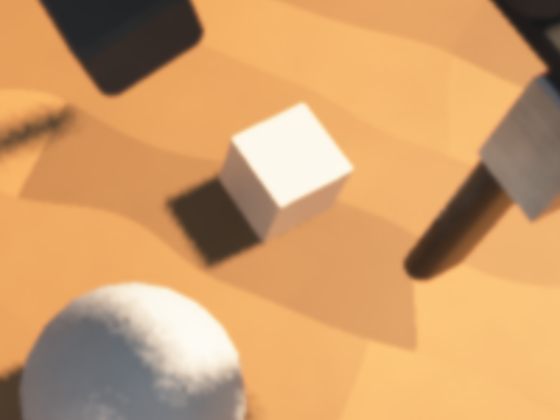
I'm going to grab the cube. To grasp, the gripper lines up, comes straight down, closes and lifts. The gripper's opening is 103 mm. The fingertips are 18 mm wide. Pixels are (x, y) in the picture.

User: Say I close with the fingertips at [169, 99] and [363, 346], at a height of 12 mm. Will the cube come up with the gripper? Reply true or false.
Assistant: true
